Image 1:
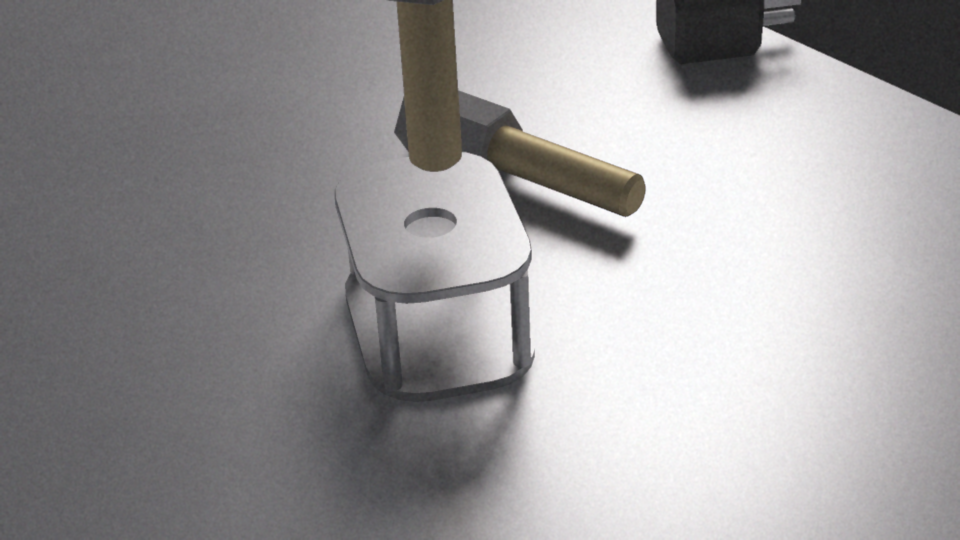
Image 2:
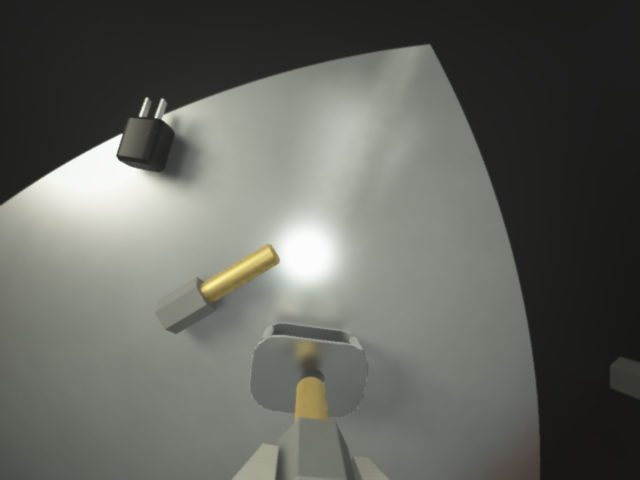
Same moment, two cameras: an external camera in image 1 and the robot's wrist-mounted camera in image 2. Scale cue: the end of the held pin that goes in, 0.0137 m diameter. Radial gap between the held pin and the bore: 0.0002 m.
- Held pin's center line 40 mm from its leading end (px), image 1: (426, 21)
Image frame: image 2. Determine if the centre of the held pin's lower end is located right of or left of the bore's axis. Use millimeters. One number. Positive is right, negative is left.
-1.0
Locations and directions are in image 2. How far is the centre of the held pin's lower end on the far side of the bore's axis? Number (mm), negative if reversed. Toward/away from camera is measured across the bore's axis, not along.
-3.1
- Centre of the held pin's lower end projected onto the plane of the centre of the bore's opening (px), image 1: (439, 217)
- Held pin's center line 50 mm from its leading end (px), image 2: (313, 442)
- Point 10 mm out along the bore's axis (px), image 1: (428, 190)
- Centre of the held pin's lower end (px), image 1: (435, 160)
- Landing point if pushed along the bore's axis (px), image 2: (310, 375)
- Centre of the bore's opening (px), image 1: (430, 222)
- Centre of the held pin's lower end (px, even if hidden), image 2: (310, 388)
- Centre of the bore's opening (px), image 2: (312, 380)
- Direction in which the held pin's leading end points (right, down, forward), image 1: [0.04, 0.81, 0.59]
